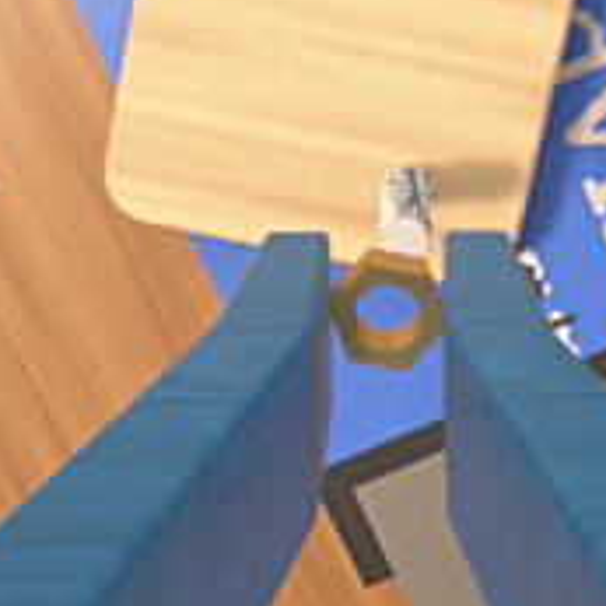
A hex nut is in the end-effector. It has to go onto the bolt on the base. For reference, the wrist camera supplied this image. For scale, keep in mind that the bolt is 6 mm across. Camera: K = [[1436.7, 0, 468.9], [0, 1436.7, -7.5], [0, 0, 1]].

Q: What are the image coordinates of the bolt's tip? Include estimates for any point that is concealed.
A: [404, 241]
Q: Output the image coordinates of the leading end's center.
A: [387, 298]
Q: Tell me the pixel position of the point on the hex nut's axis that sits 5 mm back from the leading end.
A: [387, 318]
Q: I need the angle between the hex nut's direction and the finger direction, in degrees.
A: 1.5°
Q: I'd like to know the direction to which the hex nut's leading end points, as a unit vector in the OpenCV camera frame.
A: [-0.05, -0.16, 0.99]
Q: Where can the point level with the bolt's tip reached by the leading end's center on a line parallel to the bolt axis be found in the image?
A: [393, 204]
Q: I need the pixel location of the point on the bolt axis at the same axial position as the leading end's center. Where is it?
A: [401, 341]
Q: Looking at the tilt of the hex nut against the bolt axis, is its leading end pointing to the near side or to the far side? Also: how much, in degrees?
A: far side, 0.8°
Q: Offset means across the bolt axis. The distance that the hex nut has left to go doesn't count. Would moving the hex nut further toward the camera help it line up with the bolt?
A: No
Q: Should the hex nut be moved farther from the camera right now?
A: Yes
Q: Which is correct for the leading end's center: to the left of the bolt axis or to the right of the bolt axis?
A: left
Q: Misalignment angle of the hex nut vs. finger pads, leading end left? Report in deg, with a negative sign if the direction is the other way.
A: 1.3
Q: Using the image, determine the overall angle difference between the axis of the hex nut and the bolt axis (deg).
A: 1.5°
